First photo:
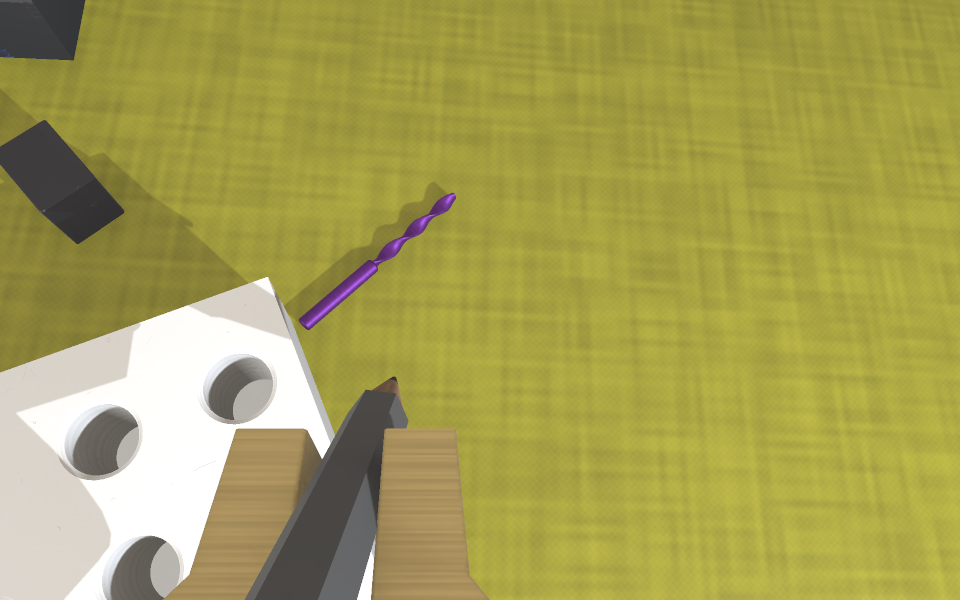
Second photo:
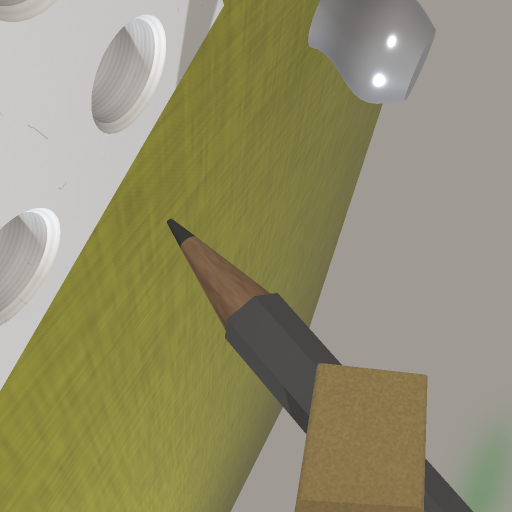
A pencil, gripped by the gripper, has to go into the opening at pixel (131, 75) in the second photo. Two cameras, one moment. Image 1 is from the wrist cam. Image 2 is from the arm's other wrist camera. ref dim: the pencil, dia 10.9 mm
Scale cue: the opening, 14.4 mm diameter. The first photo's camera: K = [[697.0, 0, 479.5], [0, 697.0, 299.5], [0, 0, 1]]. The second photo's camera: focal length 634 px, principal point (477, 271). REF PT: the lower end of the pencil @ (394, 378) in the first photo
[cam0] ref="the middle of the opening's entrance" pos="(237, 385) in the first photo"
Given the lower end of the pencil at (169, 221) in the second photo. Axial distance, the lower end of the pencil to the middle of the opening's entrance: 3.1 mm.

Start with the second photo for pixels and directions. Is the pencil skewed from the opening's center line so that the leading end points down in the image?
no
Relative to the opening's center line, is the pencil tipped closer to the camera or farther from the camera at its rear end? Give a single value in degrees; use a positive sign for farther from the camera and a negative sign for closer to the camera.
-22
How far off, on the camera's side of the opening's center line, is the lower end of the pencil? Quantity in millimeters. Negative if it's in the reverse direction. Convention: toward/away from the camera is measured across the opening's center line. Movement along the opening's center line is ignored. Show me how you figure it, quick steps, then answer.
The second photo: leading end at (169, 221), opening at (131, 75)
The first photo: leading end at (394, 378), opening at (237, 385)
Let g be the gap along the axis, d the offset away from the second photo's camera, and s the offset downward in the second photo
s ≈ 17.3 mm
In the second photo it looks 13.6 mm out along the axis: 0.91 g + 0.41 d - 0.04 s = 13.6
In the first photo it looks -21.8 mm across the axis (down is positive): -0.96 d + 0.29 s = -21.8
Solving: g = 3.1 mm, d = 27.9 mm
=> -27.9
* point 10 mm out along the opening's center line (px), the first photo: (225, 375)
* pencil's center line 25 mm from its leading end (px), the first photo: (376, 420)
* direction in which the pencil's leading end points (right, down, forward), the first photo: [0.00, -0.18, 0.98]
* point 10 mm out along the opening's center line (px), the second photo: (205, 110)
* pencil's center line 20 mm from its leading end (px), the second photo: (239, 301)
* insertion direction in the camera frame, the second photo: [-0.90, -0.41, -0.13]
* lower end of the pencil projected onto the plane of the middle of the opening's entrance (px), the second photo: (152, 213)
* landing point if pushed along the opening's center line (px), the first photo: (394, 381)
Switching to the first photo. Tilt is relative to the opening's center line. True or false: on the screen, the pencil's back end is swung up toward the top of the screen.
False
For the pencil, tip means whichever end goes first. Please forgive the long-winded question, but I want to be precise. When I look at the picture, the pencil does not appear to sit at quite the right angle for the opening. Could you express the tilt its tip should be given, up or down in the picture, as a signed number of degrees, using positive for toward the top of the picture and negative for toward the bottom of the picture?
-29°
